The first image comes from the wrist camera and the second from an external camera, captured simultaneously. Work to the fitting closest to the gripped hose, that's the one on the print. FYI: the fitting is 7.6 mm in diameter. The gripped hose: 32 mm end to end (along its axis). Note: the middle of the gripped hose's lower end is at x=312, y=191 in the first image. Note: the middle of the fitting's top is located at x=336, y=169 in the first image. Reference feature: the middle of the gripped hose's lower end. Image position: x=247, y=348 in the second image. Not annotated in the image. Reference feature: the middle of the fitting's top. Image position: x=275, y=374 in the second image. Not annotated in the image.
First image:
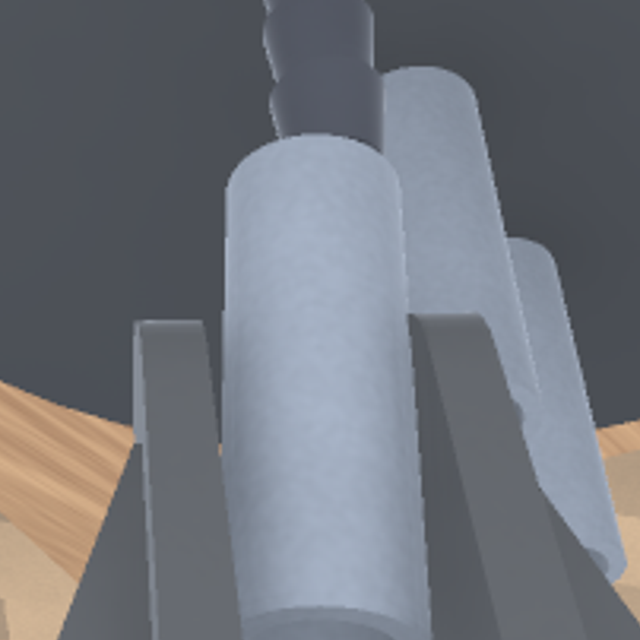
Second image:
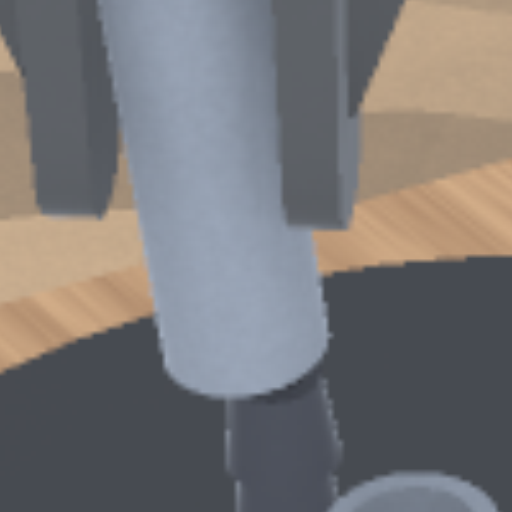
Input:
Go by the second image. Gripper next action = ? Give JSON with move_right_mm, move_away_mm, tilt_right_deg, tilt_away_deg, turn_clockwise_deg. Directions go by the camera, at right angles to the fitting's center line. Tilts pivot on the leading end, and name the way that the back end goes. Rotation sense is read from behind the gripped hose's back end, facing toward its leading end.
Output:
{"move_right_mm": 1.7, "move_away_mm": -0.4, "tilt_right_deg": 4, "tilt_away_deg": -1, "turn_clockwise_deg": 0}

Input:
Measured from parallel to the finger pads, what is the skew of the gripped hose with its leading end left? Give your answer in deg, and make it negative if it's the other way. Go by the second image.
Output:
-6
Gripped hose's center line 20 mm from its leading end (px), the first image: x=318, y=459
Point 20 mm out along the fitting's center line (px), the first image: x=371, y=430
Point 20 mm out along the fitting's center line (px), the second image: x=252, y=111
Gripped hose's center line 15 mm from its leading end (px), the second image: x=212, y=152
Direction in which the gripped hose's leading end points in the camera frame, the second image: [0.13, 0.91, 0.41]
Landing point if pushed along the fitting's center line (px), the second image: x=249, y=374
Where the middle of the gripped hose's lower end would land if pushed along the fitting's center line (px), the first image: x=309, y=168
